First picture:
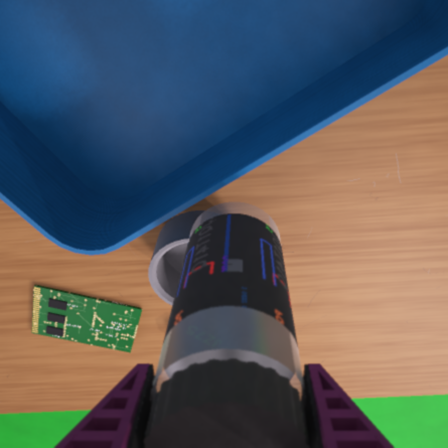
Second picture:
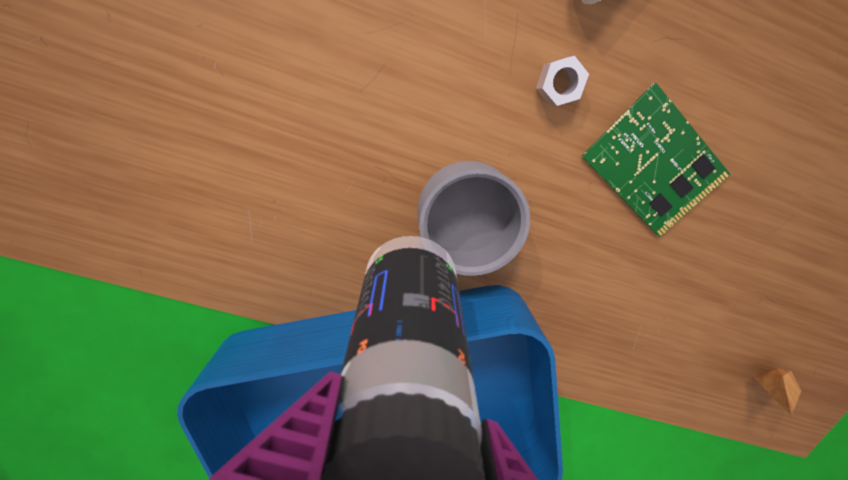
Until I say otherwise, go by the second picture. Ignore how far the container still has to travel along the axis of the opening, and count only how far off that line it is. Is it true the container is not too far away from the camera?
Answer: No

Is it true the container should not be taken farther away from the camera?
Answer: Yes

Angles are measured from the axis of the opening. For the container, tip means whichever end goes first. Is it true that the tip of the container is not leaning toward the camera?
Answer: No

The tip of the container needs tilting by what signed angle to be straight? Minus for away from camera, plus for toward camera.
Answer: -5.0°

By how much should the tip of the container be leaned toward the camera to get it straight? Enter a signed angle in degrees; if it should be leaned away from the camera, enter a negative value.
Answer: -5.0°

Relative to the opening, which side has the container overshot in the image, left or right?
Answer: Left

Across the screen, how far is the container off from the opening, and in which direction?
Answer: 36.2 mm to the left

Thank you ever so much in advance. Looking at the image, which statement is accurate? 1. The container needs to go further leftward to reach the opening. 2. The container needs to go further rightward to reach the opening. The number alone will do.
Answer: 2

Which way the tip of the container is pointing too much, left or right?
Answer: It points too much to the right.

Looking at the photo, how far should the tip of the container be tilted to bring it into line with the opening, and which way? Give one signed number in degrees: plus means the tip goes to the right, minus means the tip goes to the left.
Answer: -3.9°

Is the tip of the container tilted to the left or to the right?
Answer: The tip is tilted to the right.
